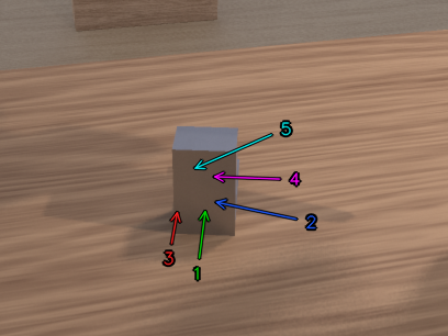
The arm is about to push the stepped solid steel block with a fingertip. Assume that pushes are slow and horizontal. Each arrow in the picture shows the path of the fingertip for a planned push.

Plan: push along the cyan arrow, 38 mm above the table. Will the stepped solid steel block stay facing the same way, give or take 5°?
No.
